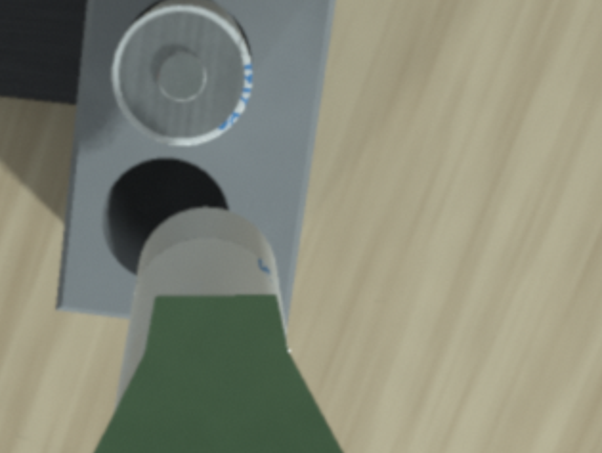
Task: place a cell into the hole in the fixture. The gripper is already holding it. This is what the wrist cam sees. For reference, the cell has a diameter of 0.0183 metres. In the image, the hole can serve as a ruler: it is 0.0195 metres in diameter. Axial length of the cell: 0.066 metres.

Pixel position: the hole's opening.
[166, 221]

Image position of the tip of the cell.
[207, 272]

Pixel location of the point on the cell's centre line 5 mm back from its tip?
[207, 285]

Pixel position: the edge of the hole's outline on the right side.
[230, 221]

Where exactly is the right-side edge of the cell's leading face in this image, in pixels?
[276, 272]

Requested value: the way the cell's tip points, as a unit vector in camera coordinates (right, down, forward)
[-0.01, -0.31, 0.95]

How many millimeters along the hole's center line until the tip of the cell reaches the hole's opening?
Hard to tell from nearly end-on: probably 12 to 32 mm. A look from the side would settle it.

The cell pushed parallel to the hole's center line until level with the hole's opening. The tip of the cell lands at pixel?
[208, 234]

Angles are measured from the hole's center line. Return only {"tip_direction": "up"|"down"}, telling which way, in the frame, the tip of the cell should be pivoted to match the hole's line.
{"tip_direction": "down"}

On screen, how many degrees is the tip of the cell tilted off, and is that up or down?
4.9°, up

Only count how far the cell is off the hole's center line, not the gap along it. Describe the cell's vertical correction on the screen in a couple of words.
Move it up

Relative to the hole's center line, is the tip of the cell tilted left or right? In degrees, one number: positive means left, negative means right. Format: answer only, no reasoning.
0.1

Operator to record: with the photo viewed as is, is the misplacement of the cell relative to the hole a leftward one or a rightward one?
Rightward
